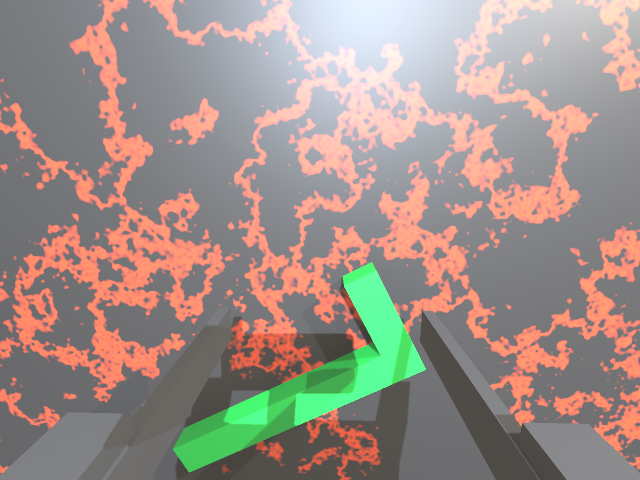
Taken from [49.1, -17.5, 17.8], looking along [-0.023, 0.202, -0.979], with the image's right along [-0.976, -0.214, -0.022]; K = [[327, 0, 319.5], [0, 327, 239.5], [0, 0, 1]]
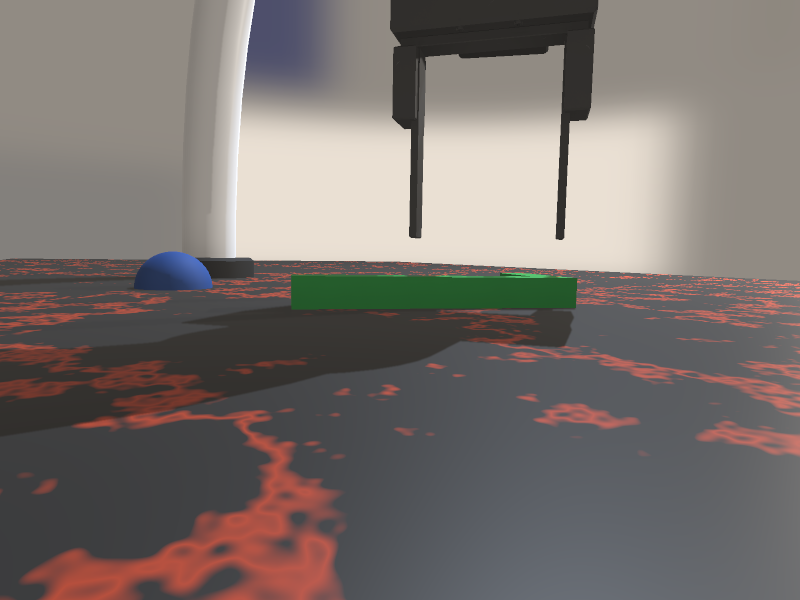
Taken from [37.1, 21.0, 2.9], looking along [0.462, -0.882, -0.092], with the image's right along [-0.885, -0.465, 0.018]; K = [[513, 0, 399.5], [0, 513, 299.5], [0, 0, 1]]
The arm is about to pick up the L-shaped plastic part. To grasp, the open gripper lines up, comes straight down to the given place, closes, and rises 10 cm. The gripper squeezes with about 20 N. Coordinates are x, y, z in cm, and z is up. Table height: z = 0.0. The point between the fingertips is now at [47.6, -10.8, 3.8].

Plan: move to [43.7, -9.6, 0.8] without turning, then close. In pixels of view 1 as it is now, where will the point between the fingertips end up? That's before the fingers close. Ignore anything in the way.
[389, 333]

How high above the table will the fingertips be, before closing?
0.8 cm

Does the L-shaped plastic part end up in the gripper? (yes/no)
yes

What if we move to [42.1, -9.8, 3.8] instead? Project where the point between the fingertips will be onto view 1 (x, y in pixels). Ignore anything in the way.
[436, 367]

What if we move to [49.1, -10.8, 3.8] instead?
[294, 317]
